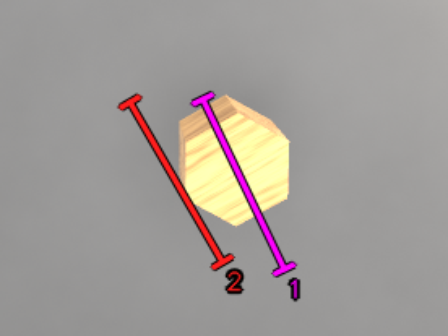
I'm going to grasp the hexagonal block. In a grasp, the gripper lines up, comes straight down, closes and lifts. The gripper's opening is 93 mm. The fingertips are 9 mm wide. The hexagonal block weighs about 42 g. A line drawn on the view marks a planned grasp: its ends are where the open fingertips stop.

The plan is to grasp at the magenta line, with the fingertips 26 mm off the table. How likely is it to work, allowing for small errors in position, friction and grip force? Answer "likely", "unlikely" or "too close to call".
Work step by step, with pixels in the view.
Open fingertips: (202, 99) and (284, 269)
Way in: clear.
The fingers overlap it by 13 mm from their tips.
Width at the pads: 45 mm
Once gripped, the pads press on it head-on.
Weight: about 42 g
Center of mass: (230, 157), 1 mm horizontally from the middle of where it's gripped
The pads can hold that.
Answer: likely
